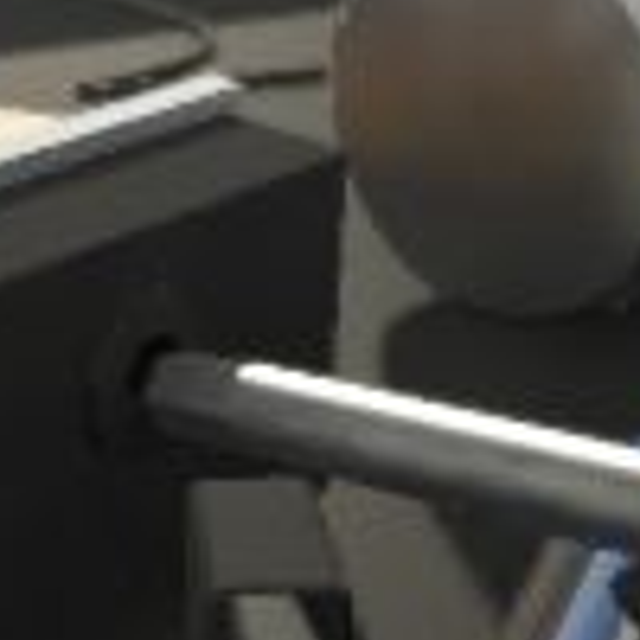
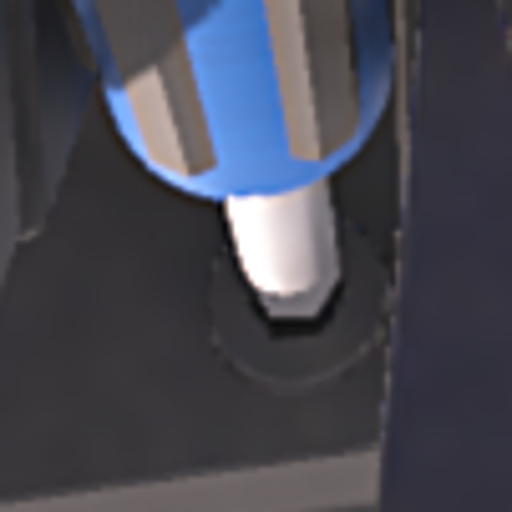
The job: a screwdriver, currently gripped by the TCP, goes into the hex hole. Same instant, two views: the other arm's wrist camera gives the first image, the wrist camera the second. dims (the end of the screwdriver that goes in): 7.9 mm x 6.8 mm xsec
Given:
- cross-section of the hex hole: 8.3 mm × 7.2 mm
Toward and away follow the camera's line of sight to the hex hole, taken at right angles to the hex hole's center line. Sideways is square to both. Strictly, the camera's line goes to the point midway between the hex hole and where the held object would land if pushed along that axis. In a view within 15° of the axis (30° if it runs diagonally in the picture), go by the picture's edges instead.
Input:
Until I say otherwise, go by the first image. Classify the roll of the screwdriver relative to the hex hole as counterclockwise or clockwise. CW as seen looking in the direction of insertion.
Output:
Clockwise
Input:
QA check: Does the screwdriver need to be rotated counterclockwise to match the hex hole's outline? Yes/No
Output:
Yes
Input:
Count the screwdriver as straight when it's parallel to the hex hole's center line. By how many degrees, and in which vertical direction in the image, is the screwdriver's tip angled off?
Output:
8° down
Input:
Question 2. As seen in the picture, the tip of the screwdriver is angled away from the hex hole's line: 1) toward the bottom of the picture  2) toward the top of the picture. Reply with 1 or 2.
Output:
1
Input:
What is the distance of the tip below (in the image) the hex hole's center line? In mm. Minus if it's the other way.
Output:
0.5
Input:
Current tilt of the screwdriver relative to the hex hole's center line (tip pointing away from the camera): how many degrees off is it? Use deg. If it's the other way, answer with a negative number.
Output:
5
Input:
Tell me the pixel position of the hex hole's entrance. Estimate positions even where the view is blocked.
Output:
[155, 376]
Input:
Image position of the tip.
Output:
[169, 389]
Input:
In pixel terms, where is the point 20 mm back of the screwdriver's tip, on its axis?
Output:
[343, 431]
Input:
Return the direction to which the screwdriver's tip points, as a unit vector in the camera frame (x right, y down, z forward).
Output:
[-0.69, -0.09, 0.71]
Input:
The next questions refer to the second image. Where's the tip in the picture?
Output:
[294, 276]
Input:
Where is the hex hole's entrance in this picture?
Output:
[296, 292]
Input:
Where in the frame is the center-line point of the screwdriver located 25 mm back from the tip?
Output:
[278, 193]
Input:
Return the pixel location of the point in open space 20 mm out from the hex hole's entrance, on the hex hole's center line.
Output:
[280, 190]
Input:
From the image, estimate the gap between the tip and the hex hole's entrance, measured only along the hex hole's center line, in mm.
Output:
1.8
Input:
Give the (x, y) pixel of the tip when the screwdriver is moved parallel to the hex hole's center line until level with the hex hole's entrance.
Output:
[295, 285]
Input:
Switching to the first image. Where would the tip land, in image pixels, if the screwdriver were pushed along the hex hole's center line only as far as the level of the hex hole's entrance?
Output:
[155, 383]
